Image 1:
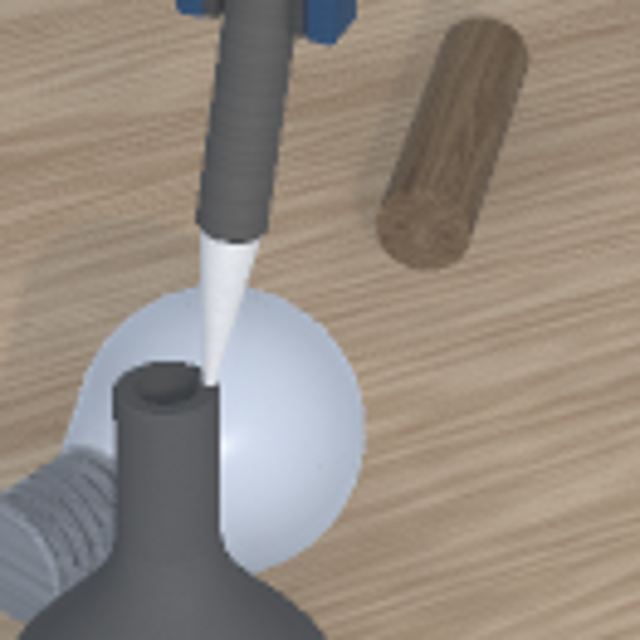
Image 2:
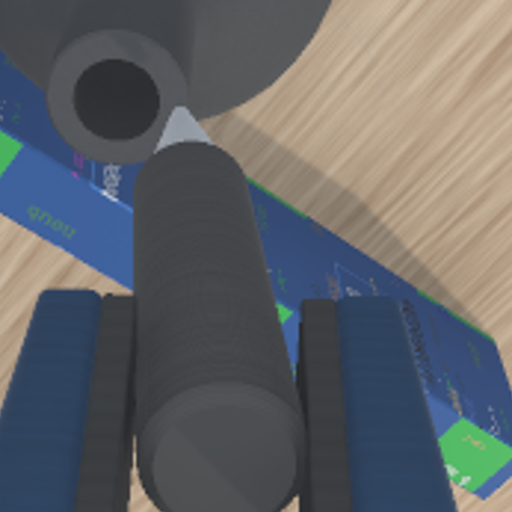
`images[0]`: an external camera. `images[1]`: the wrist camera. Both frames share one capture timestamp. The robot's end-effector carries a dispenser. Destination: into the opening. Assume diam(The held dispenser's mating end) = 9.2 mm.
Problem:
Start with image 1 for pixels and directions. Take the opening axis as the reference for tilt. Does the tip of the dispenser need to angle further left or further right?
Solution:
Further right

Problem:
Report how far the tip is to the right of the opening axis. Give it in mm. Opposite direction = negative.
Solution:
6.4

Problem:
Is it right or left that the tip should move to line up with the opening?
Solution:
Left

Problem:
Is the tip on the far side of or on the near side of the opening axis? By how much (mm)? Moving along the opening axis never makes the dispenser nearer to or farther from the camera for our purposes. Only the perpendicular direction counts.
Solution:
Near side, 3.4 mm

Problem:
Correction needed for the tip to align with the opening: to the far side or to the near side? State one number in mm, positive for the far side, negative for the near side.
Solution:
3.4

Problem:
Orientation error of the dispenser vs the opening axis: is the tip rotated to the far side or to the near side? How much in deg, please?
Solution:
Near side, 4 degrees
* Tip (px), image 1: (209, 383)
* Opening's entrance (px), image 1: (166, 387)
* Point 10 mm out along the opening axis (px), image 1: (165, 330)
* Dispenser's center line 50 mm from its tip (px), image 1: (252, 76)
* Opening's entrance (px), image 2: (116, 100)
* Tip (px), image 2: (180, 114)
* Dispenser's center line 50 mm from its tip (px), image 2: (204, 303)
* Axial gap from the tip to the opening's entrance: 2.8 mm
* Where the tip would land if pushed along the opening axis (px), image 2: (181, 104)
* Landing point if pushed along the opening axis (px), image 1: (209, 399)
